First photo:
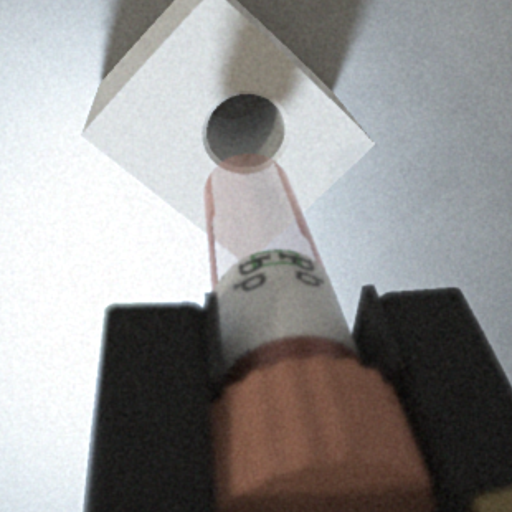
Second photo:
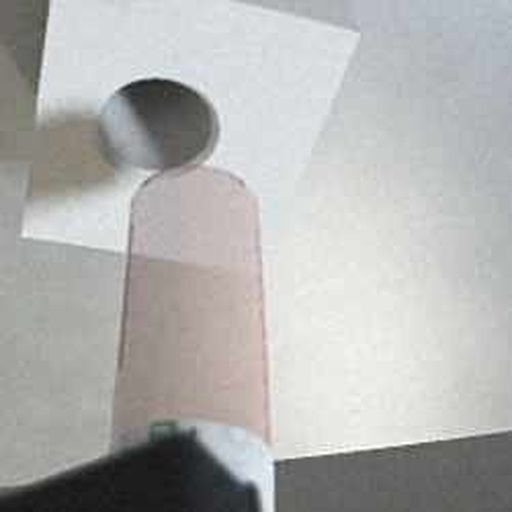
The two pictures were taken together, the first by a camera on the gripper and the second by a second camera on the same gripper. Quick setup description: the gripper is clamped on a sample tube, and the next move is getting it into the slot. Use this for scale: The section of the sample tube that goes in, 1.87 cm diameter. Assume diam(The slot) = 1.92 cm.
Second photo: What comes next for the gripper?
Swing the sample tube's tail end 2 deg to the near side, pivoting on its tip. Move the sample tube 5.7 mm left and 0.7 mm to the far side. Then slide it straight in.
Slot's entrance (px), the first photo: (246, 133)
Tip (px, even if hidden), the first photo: (247, 193)
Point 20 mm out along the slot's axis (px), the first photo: (257, 167)
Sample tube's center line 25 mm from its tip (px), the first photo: (261, 251)
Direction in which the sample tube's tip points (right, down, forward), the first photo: [0.00, -0.39, 0.92]
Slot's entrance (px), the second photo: (155, 130)
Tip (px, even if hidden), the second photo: (194, 209)
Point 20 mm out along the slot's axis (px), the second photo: (154, 208)
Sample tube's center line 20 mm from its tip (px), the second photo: (193, 316)
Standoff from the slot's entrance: 21.2 mm
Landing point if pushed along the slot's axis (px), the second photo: (190, 126)
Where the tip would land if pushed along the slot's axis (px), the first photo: (236, 154)
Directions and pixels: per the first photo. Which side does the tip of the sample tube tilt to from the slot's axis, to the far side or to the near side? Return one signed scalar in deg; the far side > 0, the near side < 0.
+3
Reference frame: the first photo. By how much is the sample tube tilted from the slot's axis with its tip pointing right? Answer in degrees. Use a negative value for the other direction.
0
